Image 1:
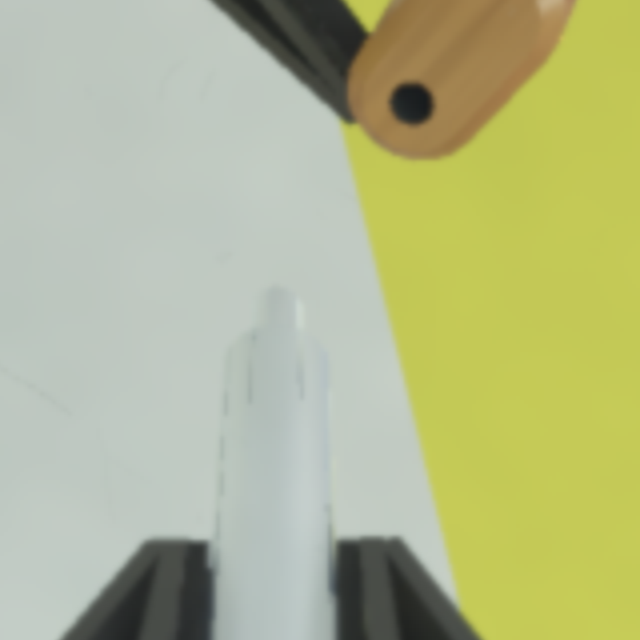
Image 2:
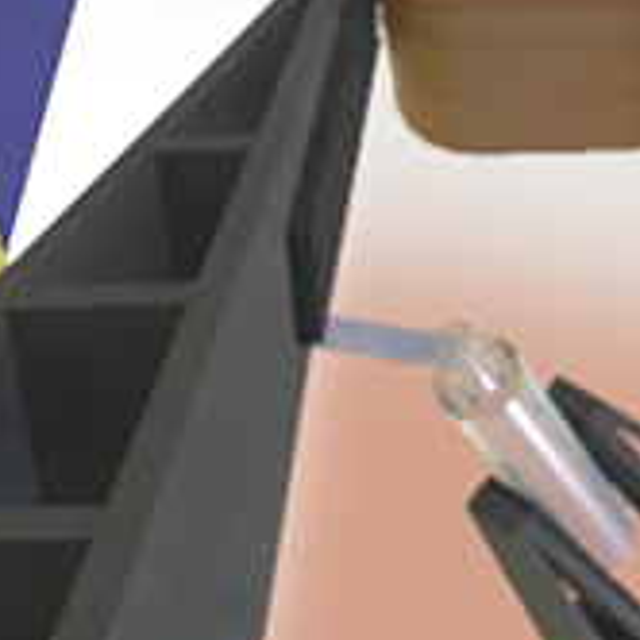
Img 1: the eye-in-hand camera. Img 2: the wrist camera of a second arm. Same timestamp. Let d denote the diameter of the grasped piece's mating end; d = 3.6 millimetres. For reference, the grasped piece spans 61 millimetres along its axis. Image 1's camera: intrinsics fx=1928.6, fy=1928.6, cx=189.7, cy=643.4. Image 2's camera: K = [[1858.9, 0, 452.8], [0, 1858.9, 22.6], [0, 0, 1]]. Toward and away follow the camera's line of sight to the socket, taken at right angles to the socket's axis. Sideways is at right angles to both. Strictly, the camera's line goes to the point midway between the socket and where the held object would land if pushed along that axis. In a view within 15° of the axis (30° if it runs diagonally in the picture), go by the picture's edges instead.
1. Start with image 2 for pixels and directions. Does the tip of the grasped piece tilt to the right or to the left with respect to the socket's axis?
Left
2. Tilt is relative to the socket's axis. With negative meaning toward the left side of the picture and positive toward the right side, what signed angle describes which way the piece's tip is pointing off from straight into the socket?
-12°
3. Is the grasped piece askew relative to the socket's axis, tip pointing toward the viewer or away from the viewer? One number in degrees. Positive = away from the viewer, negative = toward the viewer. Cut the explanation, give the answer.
-10
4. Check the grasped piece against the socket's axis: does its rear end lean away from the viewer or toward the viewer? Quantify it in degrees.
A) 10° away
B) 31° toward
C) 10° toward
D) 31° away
A
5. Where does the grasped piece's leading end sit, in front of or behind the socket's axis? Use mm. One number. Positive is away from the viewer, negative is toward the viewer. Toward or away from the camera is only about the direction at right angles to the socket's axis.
0
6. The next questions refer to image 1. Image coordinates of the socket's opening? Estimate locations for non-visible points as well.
(411, 103)
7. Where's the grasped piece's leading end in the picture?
(276, 307)
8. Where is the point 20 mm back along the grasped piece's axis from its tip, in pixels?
(274, 461)
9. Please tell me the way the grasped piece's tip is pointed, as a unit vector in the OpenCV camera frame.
[0.04, -0.63, 0.78]
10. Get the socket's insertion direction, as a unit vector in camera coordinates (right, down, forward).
[0.30, -0.63, 0.72]
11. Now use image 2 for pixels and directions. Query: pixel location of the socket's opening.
(481, 100)
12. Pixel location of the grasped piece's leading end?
(449, 340)
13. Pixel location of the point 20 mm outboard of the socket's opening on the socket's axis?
(500, 267)
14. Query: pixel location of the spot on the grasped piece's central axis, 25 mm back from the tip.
(523, 435)
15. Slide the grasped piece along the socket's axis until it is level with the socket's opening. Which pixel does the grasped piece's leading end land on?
(414, 112)
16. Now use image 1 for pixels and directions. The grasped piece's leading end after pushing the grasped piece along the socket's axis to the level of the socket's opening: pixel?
(369, 134)
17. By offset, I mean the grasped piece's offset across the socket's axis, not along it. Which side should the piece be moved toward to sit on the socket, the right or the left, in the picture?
right
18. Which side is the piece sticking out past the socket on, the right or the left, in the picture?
left
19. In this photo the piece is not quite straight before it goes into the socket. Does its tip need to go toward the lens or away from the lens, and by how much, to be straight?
Toward the lens, 8°
